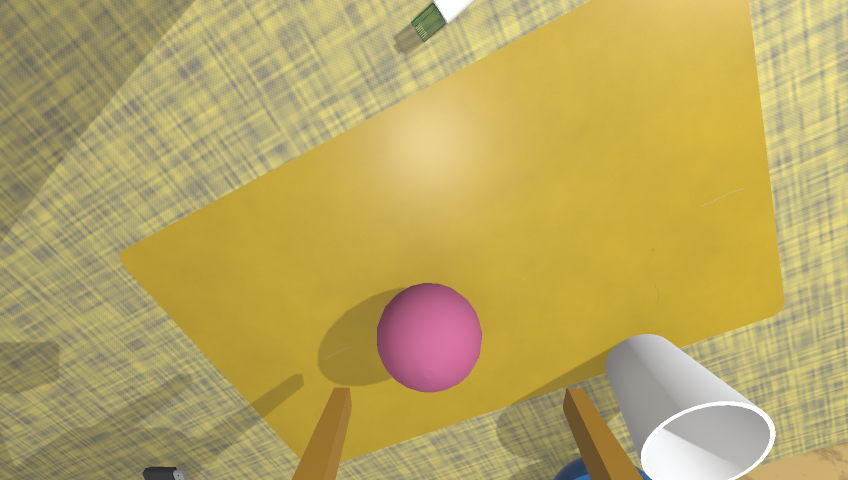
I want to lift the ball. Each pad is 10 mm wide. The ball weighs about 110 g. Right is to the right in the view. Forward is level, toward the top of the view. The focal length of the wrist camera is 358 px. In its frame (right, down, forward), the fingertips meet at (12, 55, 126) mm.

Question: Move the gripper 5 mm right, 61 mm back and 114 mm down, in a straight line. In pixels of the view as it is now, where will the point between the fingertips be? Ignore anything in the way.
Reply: (449, 333)

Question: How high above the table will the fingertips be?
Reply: 26 mm

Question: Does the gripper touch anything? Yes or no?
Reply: Yes
